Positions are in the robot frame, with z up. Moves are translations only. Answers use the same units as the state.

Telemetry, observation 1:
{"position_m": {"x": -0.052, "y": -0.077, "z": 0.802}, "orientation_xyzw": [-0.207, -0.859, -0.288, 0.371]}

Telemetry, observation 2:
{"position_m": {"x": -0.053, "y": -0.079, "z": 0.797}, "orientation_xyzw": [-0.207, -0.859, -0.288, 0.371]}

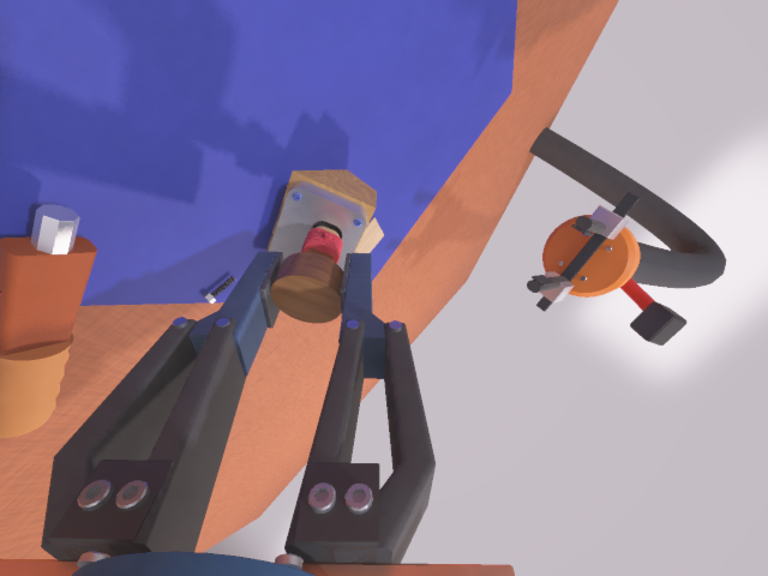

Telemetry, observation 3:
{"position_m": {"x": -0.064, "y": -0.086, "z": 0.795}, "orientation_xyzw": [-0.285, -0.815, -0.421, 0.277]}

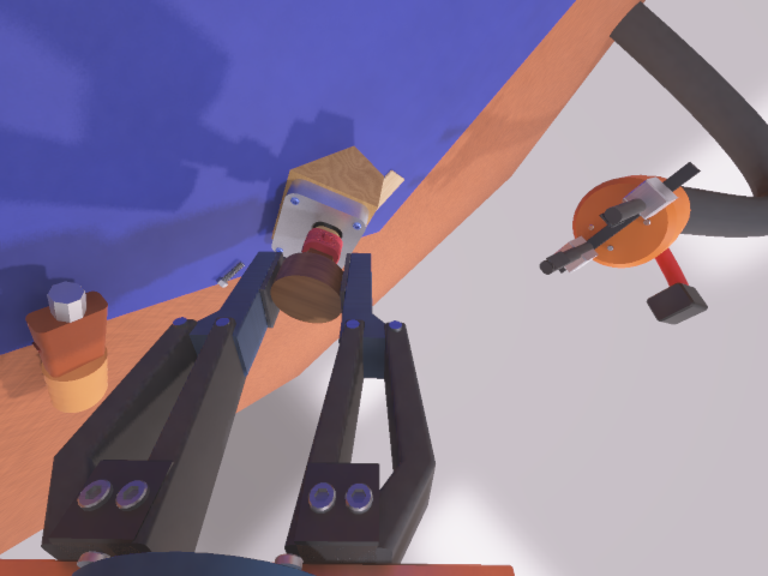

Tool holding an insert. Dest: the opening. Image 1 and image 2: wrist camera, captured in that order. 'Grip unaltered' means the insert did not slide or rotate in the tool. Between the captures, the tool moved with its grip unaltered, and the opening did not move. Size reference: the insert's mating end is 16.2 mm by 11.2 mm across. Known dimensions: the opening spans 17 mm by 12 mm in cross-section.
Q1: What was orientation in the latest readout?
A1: [-0.285, -0.815, -0.421, 0.277]

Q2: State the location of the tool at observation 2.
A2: {"x": -0.053, "y": -0.079, "z": 0.797}

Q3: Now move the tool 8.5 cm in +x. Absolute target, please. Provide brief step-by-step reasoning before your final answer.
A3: Now at {"x": -0.064, "y": -0.086, "z": 0.795}
Move by {"x": 0.085, "y": 0.000, "z": 0.000}
x: -0.064 + 0.085 = 0.021
y: -0.086 + 0.000 = -0.086
z: 0.795 + 0.000 = 0.795
Final answer: {"x": 0.021, "y": -0.086, "z": 0.795}
